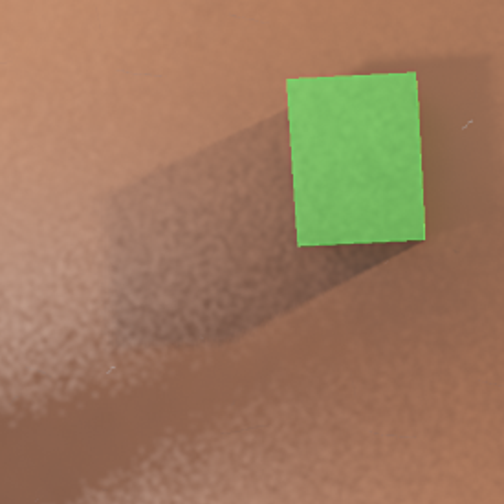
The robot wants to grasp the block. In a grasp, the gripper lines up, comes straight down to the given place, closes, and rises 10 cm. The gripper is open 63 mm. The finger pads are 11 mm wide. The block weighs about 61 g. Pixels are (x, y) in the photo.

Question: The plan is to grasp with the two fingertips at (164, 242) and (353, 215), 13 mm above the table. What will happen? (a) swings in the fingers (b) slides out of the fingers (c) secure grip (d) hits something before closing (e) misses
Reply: d
